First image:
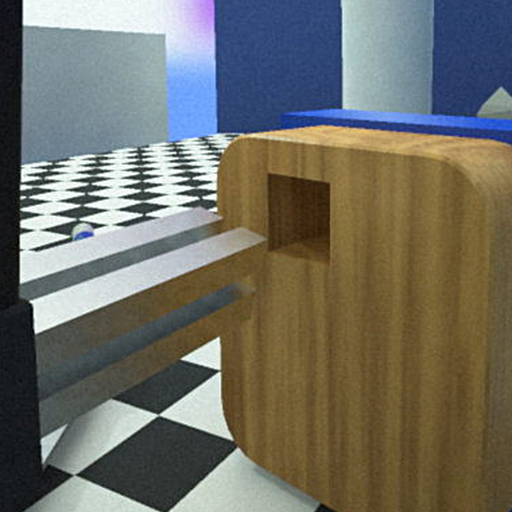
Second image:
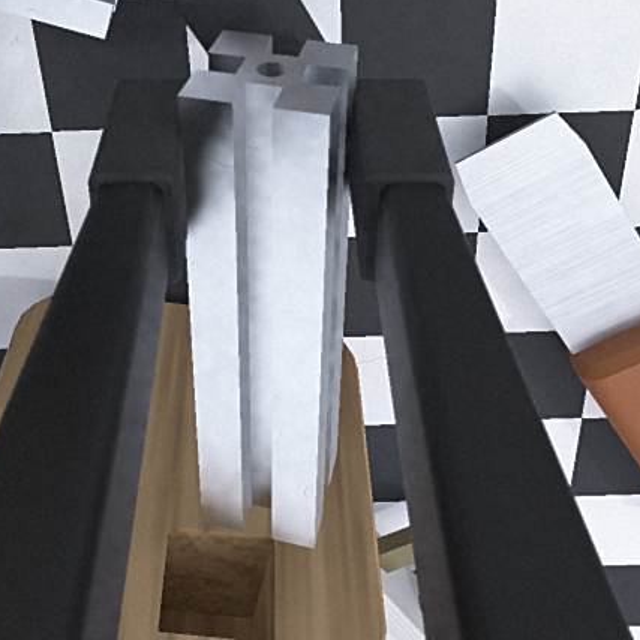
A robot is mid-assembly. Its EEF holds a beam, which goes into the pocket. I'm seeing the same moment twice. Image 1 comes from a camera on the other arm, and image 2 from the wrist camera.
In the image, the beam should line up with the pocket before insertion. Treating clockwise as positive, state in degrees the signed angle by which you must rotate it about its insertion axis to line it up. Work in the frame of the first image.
-15°

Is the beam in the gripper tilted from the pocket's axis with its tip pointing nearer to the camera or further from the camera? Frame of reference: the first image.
Further

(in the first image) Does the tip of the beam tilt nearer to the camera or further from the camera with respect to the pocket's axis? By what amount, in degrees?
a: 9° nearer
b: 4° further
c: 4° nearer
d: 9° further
d

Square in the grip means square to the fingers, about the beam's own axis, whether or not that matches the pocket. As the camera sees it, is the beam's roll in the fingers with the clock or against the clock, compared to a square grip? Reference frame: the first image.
with the clock

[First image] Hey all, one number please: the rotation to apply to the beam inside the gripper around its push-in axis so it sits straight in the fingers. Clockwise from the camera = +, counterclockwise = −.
-15°

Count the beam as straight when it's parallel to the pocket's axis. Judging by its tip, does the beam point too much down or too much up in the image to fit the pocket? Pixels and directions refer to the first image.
up

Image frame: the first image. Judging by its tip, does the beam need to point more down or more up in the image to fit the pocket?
down

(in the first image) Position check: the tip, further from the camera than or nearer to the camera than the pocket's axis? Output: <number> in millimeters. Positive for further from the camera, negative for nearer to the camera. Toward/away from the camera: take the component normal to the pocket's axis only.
6.9

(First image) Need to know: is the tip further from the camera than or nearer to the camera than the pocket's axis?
Further

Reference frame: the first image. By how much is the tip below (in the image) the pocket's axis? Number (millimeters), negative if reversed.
3.5
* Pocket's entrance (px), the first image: (297, 219)
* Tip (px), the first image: (224, 262)
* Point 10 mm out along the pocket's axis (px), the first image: (257, 230)
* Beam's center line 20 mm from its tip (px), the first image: (134, 299)
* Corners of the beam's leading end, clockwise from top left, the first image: (199, 206), (267, 239), (250, 319), (185, 282)
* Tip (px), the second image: (271, 487)
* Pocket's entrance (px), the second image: (219, 582)
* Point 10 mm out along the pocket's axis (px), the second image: (230, 536)
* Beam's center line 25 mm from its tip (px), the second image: (272, 353)
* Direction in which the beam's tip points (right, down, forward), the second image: [0.00, 0.87, 0.50]
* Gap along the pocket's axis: 13.1 mm
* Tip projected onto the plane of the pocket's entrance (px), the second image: (256, 547)
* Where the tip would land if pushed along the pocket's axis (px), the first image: (278, 244)

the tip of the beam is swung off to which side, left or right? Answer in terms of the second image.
right

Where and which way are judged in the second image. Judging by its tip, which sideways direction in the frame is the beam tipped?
Right
